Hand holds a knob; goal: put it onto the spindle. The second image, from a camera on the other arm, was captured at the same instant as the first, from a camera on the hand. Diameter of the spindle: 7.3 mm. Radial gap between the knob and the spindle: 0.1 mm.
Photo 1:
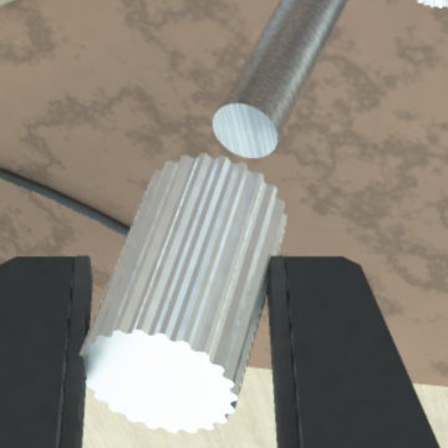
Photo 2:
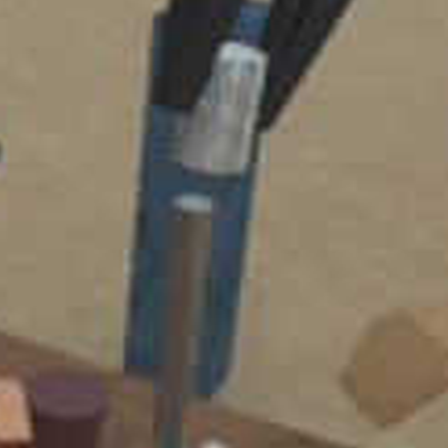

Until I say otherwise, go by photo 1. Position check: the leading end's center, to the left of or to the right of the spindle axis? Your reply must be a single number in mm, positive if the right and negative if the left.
1.1

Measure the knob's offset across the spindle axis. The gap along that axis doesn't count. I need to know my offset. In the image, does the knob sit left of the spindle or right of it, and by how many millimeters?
Right of it, 1.1 mm
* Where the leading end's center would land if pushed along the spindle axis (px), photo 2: (203, 206)
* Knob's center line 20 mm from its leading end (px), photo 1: (164, 360)
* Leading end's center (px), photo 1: (216, 207)
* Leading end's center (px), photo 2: (208, 160)
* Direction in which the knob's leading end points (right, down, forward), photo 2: [-0.16, 0.93, 0.32]

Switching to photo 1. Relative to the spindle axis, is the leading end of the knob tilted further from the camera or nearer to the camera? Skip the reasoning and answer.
Further
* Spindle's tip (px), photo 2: (194, 203)
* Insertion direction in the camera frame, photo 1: [0.37, -0.69, 0.62]
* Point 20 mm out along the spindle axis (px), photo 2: (204, 111)
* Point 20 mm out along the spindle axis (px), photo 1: (175, 262)
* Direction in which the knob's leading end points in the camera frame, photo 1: [0.26, -0.72, 0.64]

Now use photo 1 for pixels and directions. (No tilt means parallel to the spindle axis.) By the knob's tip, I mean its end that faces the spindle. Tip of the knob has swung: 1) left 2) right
1
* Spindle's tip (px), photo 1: (244, 131)
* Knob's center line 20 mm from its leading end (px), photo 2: (227, 64)

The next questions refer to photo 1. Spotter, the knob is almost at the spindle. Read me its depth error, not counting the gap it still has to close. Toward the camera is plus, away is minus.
-1.7 mm

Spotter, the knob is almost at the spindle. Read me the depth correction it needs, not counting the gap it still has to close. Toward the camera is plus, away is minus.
+1.7 mm
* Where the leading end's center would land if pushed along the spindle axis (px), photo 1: (248, 146)

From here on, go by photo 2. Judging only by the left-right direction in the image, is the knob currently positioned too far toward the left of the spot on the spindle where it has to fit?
No

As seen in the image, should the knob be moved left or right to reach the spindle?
Left

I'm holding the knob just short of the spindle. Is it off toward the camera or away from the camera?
It's off toward the camera.

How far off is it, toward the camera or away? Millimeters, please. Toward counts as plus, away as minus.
+0.8 mm
